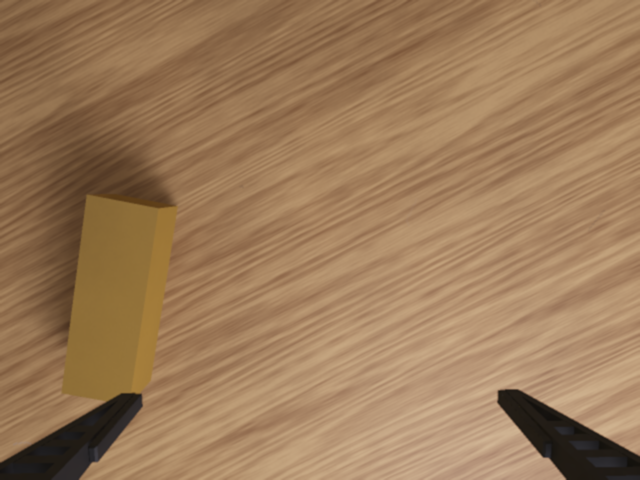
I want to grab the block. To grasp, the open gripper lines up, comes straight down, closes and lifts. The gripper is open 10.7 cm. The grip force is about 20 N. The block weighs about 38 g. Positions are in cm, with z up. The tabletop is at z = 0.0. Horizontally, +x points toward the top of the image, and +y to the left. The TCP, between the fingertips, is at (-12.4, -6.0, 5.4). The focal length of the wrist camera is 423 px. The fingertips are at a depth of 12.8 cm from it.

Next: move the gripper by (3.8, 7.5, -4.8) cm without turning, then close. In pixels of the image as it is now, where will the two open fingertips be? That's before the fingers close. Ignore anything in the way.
(2, 251) and (267, 249)

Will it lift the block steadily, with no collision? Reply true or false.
true
